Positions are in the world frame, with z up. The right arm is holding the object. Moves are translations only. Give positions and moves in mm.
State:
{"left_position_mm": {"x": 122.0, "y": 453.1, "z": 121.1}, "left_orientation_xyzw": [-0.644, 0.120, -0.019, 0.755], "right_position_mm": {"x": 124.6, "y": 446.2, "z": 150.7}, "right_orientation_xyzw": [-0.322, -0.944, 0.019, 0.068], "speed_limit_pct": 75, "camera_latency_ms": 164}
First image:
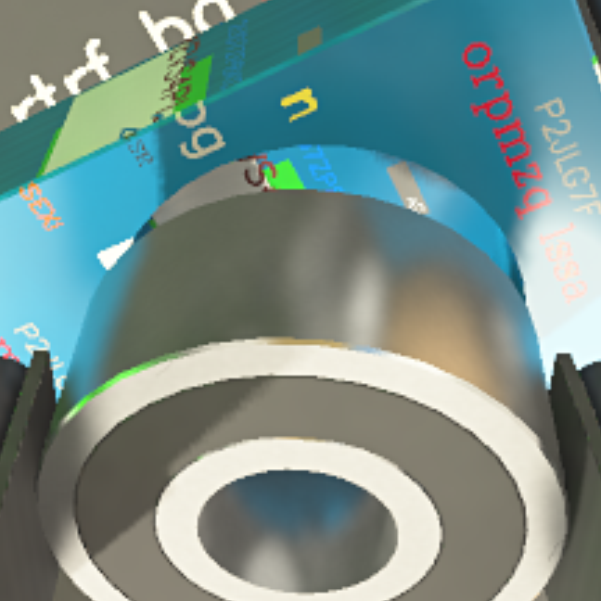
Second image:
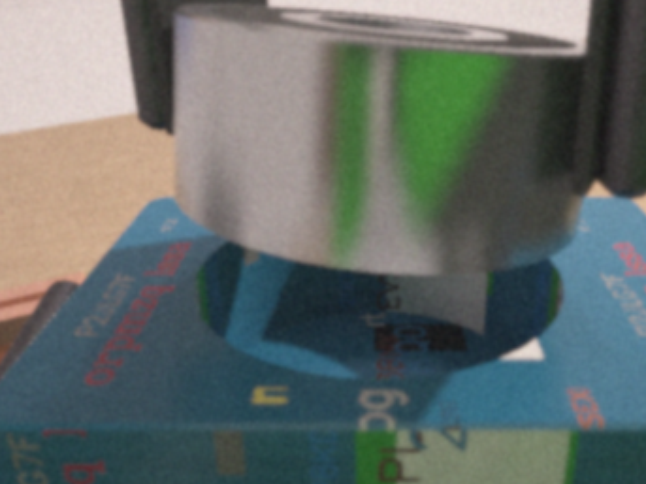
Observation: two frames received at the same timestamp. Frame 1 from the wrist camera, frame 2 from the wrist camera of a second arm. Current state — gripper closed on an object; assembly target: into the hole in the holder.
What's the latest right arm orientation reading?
[-0.322, -0.944, 0.019, 0.068]
